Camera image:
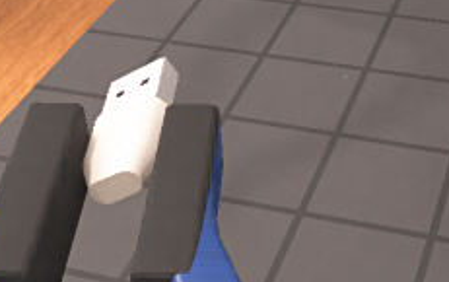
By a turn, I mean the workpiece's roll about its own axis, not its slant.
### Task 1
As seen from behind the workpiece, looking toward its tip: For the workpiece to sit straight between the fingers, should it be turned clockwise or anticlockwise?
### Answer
Clockwise
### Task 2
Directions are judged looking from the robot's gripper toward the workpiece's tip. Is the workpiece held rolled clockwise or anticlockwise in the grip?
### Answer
Anticlockwise
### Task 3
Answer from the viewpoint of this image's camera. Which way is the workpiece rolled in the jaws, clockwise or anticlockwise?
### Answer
Anticlockwise
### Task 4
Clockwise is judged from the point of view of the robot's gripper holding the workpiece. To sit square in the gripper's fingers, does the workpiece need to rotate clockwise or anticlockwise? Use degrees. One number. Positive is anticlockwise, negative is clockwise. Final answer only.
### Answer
-30
